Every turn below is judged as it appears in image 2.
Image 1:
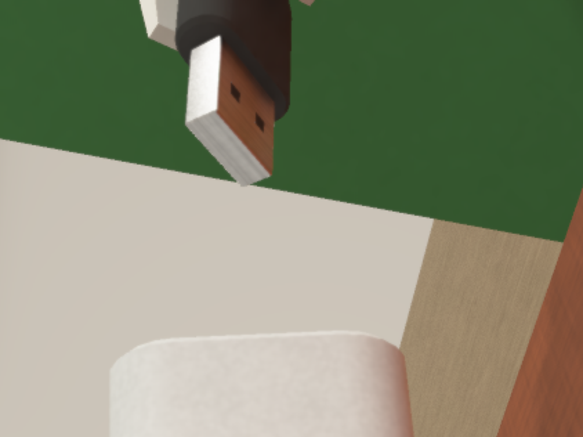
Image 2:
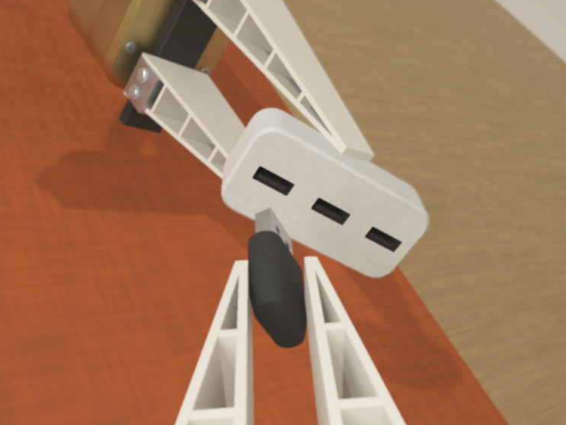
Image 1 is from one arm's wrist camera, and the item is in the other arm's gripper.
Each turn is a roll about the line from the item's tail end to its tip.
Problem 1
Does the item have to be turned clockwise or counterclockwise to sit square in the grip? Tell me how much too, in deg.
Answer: Clockwise, 25°
